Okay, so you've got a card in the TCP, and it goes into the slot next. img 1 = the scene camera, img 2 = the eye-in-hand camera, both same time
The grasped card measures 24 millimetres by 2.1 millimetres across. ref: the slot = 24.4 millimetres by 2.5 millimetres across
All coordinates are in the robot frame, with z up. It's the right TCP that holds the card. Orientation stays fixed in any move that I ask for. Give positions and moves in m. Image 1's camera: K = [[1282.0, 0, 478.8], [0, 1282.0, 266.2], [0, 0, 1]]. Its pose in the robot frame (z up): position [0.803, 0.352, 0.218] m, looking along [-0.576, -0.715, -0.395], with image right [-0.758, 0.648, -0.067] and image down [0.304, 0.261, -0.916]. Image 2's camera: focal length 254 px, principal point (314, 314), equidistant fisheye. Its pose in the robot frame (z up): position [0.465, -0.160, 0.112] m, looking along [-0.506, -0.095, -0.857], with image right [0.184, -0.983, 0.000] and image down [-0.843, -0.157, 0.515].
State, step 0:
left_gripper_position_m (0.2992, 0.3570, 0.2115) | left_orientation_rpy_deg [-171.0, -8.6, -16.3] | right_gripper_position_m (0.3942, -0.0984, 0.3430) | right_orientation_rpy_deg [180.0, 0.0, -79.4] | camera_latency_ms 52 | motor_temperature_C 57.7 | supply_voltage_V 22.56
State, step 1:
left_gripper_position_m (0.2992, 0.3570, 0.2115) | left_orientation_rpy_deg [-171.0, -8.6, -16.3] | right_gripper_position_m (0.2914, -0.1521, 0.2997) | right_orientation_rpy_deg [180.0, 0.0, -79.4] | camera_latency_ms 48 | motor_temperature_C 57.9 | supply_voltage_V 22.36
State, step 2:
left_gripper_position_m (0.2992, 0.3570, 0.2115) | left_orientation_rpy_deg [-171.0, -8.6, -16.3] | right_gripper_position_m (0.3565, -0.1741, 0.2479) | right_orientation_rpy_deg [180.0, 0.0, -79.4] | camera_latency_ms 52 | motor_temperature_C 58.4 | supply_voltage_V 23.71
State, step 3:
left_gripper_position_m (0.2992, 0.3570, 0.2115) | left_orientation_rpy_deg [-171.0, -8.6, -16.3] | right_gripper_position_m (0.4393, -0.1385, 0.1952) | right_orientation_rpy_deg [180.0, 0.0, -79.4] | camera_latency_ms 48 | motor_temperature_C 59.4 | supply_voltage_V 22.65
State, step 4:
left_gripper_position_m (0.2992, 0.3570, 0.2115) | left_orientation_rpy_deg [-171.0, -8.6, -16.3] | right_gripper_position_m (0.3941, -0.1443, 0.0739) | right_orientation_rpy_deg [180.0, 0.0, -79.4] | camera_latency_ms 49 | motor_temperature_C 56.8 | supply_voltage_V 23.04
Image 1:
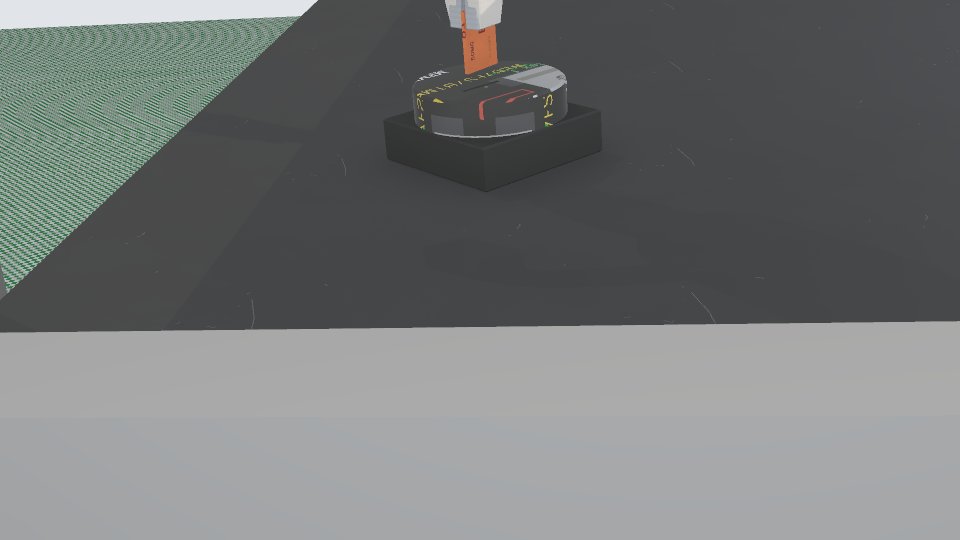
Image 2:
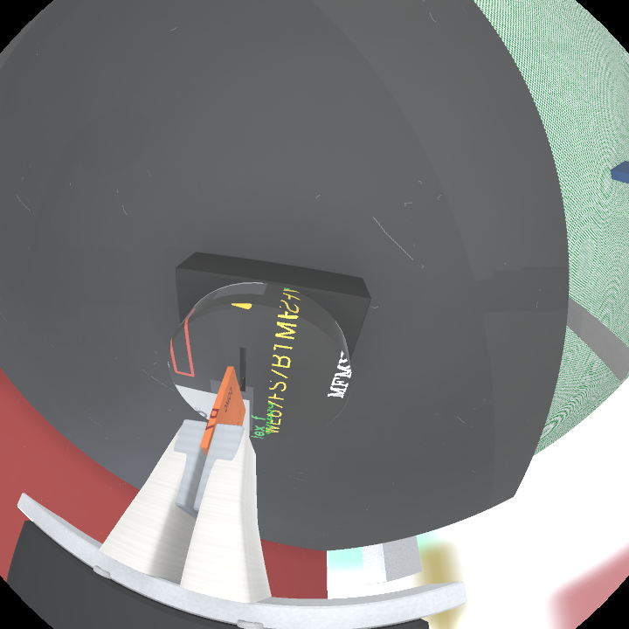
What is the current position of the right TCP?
(0.3941, -0.1443, 0.0739)
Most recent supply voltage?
23.04 V
